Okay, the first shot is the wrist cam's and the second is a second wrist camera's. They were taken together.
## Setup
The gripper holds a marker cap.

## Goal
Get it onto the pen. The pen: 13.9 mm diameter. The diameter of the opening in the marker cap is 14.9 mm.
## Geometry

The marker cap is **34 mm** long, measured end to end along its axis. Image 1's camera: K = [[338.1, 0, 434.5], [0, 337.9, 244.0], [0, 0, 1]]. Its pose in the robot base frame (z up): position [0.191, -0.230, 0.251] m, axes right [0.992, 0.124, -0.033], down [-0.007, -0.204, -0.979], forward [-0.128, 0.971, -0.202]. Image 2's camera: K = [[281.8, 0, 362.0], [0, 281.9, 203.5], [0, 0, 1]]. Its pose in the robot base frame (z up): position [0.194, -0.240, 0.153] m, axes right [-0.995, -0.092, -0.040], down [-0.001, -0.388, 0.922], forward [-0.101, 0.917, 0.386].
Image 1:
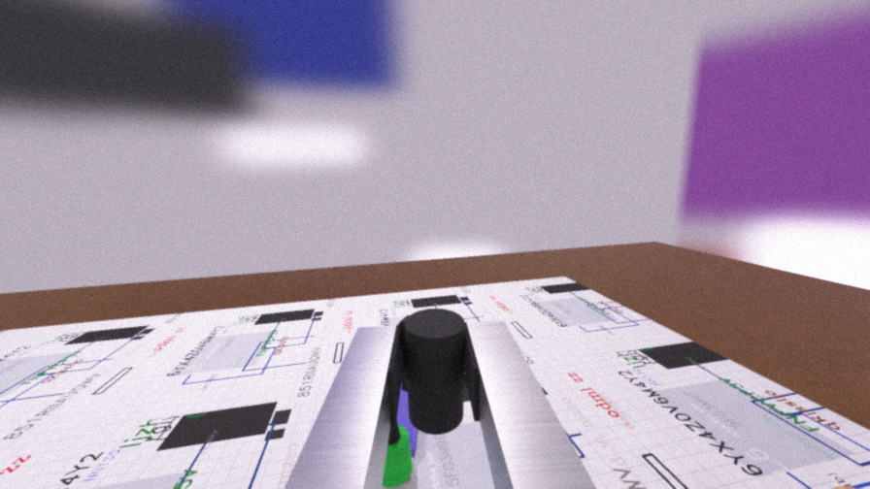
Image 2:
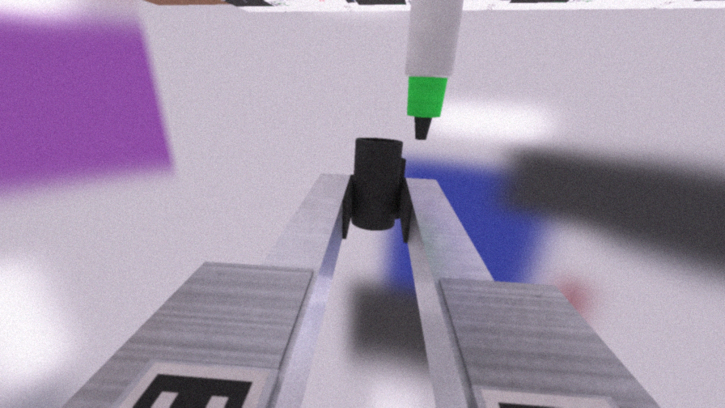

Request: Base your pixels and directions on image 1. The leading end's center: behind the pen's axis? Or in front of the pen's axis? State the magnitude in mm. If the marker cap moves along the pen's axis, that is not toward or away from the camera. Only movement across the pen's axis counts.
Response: In front, 2.4 mm
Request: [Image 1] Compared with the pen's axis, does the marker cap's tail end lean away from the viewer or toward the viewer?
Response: Toward
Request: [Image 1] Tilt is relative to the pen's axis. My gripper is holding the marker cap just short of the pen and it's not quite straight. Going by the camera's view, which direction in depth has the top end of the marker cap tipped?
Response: Toward the camera
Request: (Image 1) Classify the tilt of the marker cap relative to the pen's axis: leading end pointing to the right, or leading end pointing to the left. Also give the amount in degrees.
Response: Left, 1 deg
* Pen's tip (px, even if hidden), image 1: [389, 415]
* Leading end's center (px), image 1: [436, 413]
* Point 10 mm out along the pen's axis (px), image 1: [387, 388]
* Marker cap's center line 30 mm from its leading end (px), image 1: [435, 334]
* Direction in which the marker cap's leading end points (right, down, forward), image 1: [0.01, 0.96, 0.28]
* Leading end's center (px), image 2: [379, 139]
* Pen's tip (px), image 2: [420, 139]
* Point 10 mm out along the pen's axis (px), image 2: [417, 164]
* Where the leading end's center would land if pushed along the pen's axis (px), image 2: [379, 137]
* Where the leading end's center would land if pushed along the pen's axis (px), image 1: [436, 415]
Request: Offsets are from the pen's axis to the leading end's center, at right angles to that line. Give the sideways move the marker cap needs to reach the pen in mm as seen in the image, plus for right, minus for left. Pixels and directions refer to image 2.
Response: +15.9 mm
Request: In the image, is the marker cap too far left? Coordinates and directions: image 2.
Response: Yes
